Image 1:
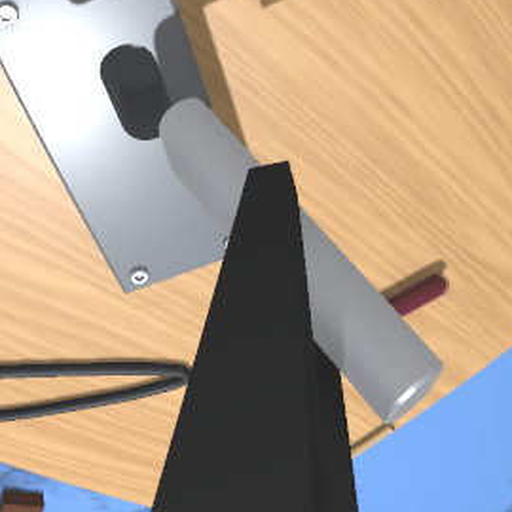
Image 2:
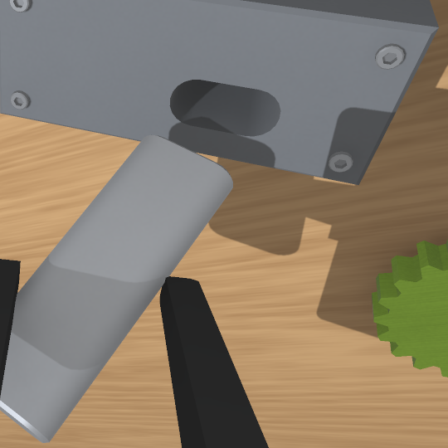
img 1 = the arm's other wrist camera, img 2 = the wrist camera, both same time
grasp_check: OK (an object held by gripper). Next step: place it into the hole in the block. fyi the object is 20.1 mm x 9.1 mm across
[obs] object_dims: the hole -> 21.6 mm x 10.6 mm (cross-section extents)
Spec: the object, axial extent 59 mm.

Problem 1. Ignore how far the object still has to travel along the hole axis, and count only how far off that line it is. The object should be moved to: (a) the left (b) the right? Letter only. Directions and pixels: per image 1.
a
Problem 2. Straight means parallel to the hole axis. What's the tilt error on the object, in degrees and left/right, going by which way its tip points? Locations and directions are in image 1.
21° left
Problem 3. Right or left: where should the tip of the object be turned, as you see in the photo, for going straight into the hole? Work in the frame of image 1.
right
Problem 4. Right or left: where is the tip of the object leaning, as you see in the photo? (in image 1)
left
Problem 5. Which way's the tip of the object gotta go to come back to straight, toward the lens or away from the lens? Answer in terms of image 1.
Away
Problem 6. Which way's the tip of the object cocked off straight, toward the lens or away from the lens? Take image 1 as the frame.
Toward
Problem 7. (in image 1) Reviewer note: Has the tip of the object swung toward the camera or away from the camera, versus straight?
The tip has swung 19° toward the camera.
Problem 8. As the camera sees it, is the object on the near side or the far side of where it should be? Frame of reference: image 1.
the far side
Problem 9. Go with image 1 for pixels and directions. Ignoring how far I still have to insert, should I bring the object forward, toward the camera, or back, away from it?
I should bring it forward.
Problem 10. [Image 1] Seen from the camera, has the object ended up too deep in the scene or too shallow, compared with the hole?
Too deep
